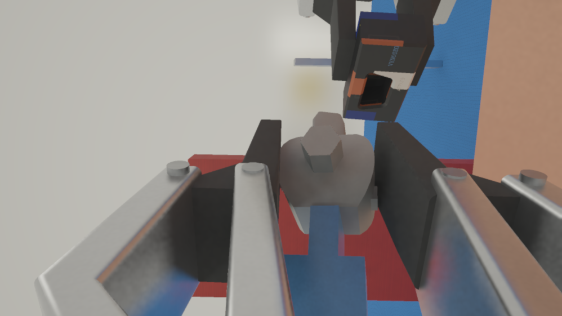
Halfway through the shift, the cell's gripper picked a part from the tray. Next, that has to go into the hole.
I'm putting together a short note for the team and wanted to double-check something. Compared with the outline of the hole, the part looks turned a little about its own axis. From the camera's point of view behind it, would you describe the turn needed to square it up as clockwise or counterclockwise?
Clockwise

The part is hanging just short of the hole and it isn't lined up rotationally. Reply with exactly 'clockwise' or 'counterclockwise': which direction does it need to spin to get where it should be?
clockwise

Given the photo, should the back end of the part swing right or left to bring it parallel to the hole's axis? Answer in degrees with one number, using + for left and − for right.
1

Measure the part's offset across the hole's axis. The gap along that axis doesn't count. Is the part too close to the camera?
Yes.

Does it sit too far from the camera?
No.

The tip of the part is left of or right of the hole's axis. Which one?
left

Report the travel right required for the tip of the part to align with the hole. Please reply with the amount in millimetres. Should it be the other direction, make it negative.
16

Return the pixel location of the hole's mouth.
(376, 93)

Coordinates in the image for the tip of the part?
(331, 124)

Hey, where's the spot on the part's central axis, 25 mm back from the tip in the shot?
(329, 192)

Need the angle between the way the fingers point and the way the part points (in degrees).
37

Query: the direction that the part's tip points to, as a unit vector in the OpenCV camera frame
[0.10, -0.86, 0.50]

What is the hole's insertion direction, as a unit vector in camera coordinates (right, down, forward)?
[0.11, -0.86, 0.50]

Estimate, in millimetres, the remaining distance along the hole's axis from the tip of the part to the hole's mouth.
29 mm

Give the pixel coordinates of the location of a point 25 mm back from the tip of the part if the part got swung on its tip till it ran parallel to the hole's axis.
(328, 192)

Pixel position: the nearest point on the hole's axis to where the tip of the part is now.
(378, 154)

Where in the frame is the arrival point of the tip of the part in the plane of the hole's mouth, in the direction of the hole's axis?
(333, 61)
